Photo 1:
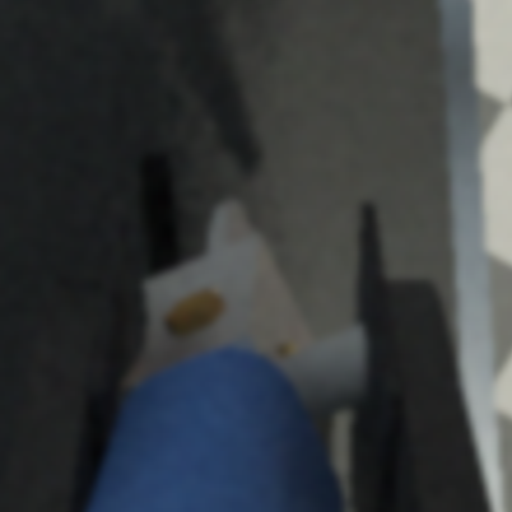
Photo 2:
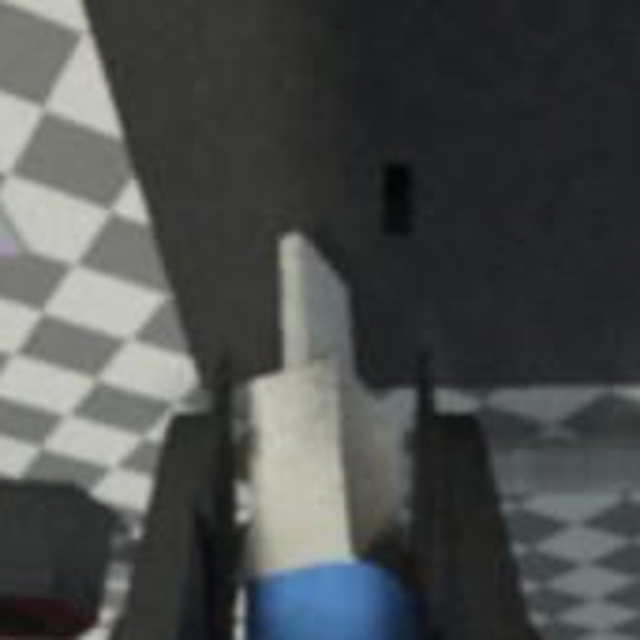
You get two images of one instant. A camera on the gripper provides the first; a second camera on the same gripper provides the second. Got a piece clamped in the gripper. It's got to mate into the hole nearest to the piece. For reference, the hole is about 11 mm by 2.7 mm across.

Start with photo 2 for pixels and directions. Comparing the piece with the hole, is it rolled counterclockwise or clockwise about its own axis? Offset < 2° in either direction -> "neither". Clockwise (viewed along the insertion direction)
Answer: counterclockwise
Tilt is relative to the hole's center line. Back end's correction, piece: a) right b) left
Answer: b
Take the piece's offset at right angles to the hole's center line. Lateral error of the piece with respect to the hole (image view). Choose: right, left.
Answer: Left
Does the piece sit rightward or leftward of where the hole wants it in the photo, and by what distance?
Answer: Leftward, 7.7 mm
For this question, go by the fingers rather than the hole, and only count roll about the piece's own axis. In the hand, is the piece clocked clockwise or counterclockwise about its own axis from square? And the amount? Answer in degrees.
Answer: 26° counterclockwise
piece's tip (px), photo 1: (253, 258)
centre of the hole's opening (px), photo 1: (159, 217)
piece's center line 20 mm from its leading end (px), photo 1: (240, 379)
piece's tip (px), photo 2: (314, 264)
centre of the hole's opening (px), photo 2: (396, 203)
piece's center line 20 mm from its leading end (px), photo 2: (326, 468)
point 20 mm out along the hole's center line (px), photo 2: (401, 386)
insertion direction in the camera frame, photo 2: [0.04, -0.73, 0.69]
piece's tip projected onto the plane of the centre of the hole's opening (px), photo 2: (317, 197)
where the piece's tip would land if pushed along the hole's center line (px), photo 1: (249, 222)
